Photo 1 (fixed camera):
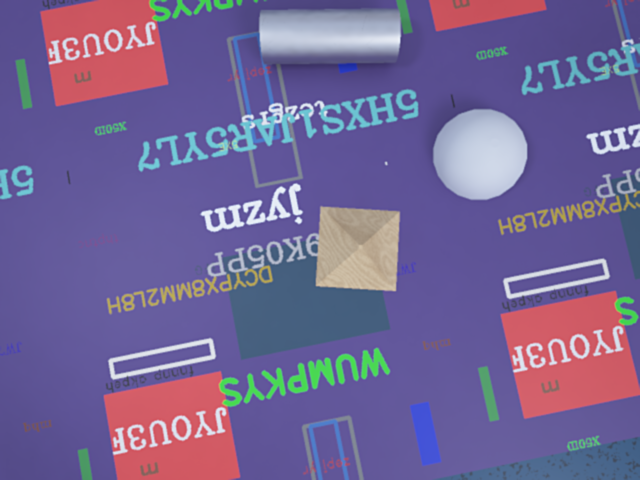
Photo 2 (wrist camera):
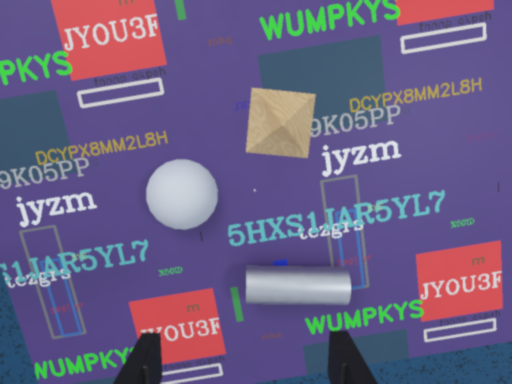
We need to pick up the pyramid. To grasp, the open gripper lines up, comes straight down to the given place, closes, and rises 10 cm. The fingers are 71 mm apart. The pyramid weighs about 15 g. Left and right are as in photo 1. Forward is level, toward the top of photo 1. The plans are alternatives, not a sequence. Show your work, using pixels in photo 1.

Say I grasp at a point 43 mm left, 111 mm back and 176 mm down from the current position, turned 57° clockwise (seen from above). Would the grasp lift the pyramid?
Open fingertips: (305, 230) and (366, 317)
Their height above the table: 10 mm
Way in: clear.
The fingers overlap it by 7 mm from their tips.
They meet a corner or a slope.
That's too steep for friction to hold.
Answer: No.

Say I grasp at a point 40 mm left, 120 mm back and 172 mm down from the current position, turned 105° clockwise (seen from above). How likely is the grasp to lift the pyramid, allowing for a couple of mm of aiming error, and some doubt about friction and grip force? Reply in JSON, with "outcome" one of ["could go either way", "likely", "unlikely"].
Open fingertips: (327, 340) and (351, 235)
Their height above the table: 14 mm
Way in: a finger hits the pyramid at (367, 237).
Answer: {"outcome": "unlikely"}
